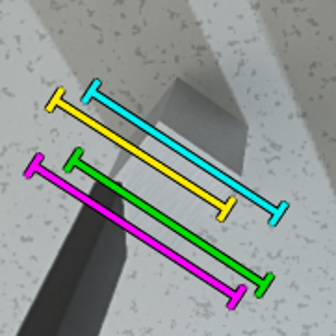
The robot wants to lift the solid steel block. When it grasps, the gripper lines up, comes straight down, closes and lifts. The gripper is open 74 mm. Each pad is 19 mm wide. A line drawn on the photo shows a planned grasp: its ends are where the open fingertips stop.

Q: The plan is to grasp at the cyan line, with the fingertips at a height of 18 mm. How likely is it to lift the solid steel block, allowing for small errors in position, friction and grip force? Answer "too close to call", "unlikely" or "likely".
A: likely
